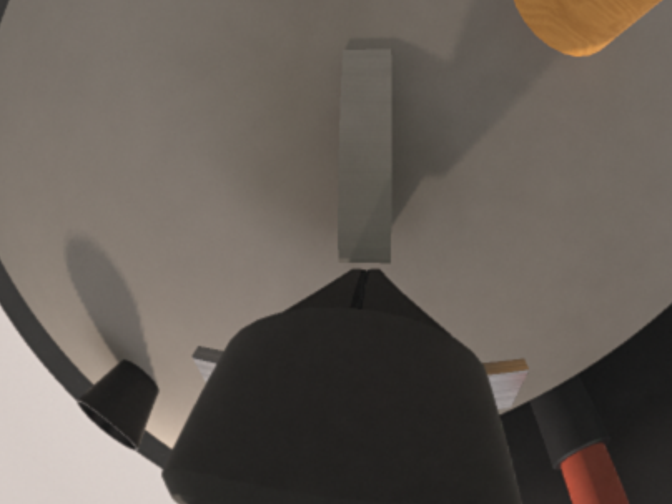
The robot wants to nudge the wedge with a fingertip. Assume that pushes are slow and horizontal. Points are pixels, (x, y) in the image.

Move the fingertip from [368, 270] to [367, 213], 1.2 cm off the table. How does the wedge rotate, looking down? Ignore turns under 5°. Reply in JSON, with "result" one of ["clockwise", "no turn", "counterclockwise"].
{"result": "no turn"}
